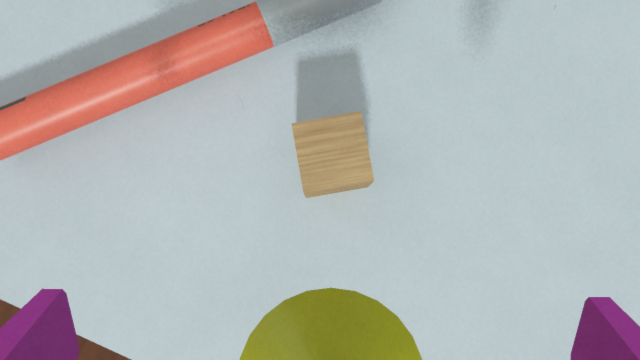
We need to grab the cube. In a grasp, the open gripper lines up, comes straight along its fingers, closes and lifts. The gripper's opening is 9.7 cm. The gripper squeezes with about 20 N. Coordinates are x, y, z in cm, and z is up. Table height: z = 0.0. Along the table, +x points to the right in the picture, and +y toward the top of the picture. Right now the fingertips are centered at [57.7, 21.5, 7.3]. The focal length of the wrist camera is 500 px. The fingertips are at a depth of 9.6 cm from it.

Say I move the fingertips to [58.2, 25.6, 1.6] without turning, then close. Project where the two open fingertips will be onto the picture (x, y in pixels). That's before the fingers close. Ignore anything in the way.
[184, 156] and [493, 160]

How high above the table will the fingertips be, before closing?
1.6 cm

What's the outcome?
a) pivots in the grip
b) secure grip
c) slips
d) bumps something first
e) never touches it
b

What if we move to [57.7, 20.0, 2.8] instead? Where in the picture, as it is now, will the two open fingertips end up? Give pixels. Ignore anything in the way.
[148, 346] and [496, 352]
